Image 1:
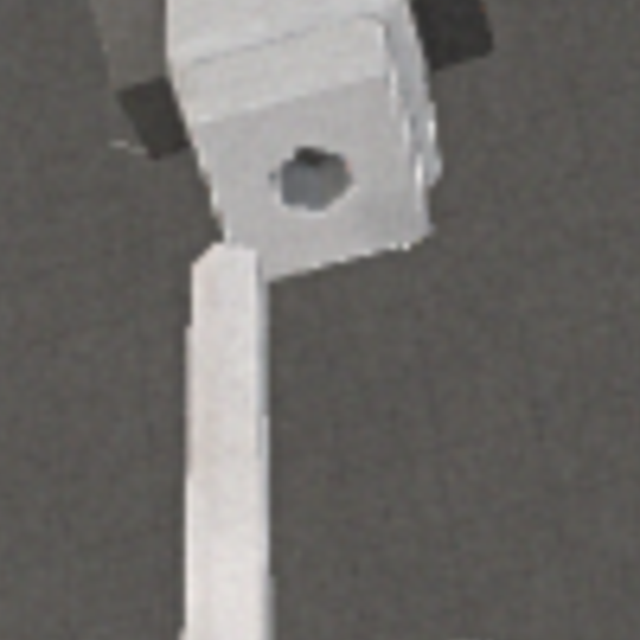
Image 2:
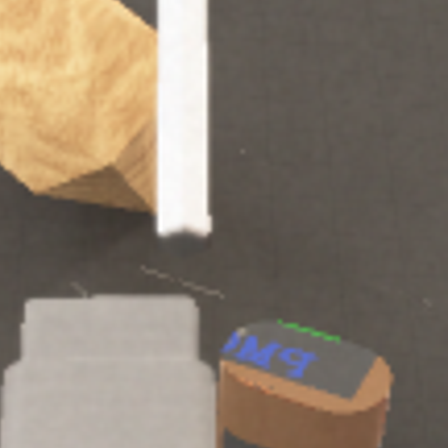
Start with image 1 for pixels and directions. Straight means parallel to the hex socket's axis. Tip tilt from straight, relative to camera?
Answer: 6.5° away from the camera.

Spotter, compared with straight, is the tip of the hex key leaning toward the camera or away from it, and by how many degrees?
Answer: Away from the camera, 6.5°

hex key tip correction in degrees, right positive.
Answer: -1.6

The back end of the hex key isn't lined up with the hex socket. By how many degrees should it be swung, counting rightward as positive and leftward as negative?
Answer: +1.6°

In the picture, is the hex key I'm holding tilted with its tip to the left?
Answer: No

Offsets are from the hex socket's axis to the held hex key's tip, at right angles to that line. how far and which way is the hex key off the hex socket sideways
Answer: 6.9 mm left

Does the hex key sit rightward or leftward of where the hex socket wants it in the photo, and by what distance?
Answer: Leftward, 6.9 mm
